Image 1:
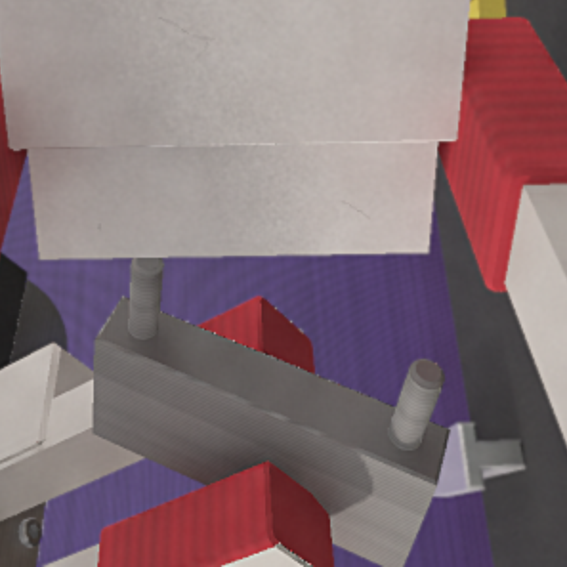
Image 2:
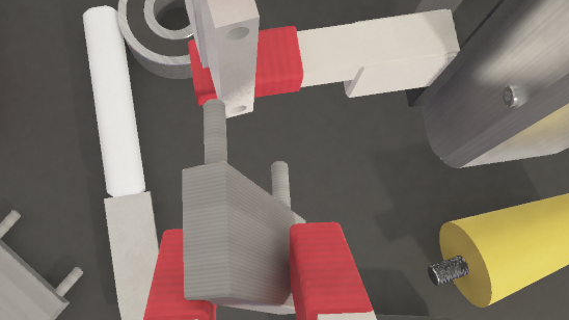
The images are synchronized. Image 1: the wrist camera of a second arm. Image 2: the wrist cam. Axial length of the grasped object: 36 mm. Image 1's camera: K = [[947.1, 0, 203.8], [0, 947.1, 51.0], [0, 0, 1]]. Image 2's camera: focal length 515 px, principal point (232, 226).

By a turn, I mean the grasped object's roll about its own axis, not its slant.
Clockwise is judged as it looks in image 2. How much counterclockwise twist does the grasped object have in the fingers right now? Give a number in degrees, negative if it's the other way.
23
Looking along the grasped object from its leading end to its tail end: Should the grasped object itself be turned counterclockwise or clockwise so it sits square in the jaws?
counterclockwise
